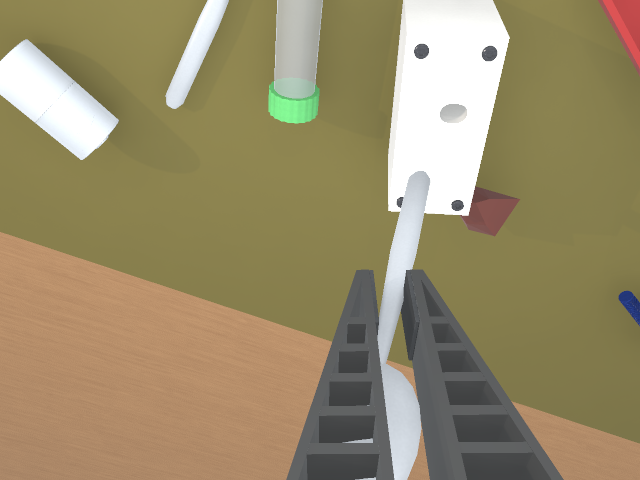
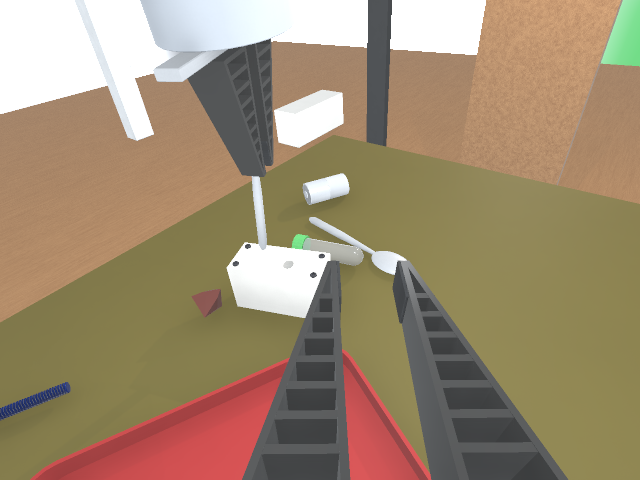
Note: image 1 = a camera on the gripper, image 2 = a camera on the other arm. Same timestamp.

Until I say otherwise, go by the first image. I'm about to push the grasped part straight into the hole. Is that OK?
No. Tilt the grasped part's back end 10 deg right, pivoting on its leading end. Turn it 15 deg clockwise, as seen from its back end. Shift the grasped part 0.015 m right and 0.021 m to the near side. Then push it straight in.
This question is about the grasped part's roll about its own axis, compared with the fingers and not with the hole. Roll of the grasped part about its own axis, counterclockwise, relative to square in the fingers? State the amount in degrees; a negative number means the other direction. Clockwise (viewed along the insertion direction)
15
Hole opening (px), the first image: (453, 113)
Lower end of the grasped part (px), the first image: (420, 175)
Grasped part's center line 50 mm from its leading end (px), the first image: (401, 260)
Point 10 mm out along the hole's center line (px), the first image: (456, 127)
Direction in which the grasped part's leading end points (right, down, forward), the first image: [0.26, -0.64, 0.72]
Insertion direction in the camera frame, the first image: [0.09, -0.66, 0.75]
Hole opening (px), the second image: (288, 264)
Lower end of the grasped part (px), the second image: (263, 248)
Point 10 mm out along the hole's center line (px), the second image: (286, 254)
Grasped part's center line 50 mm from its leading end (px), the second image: (257, 189)
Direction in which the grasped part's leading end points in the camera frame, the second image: [0.03, 0.89, 0.46]
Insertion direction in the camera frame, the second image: [0.07, 0.80, 0.60]
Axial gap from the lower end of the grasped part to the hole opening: 0.005 m
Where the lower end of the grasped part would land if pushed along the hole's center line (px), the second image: (264, 253)
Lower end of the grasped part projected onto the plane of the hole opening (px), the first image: (419, 167)
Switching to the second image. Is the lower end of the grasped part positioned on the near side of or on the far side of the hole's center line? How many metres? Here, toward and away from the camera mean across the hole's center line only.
Far side, 0.020 m
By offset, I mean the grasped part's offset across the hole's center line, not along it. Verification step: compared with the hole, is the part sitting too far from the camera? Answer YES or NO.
YES
